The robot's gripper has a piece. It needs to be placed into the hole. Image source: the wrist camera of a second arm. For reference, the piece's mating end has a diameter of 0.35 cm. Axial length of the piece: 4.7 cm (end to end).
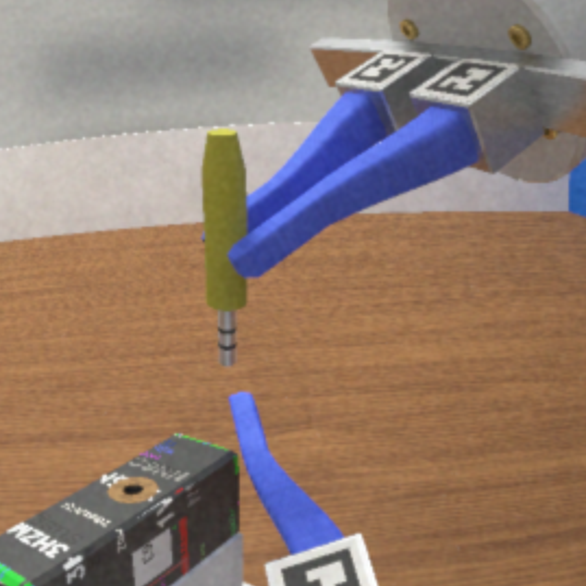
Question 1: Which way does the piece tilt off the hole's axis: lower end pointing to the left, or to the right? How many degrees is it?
left, 1 deg

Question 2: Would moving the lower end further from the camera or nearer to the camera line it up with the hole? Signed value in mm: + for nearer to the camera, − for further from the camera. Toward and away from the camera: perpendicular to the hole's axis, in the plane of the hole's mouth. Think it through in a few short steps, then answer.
Lower end at [227, 363], hole at [133, 489]
Gap along the axis ≈ 19.7 mm
Pushed straight in, it lands at [230, 450]
Its miss has a component of 32.9 px further from the camera
Scale that way ≈ 2.39 px/mm
Offset = 32.9 / 2.39 = 13.8 mm
Answer: 13.8

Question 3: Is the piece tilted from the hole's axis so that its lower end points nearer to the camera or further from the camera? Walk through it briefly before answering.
If it were straight, the piece would be seen about 69° from end-on
It's seen about 58° from end-on
Its top leans 69 - 58 = 11° nearer to the camera, so its lower end points further from the camera
Answer: further

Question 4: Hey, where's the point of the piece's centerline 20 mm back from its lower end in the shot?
[226, 272]

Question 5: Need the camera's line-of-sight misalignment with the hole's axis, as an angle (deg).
60 deg
